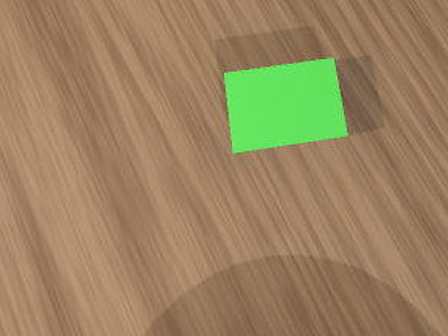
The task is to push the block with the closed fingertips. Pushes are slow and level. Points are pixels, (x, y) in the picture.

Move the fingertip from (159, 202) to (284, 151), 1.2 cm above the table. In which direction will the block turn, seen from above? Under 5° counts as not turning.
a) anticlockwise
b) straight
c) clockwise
b
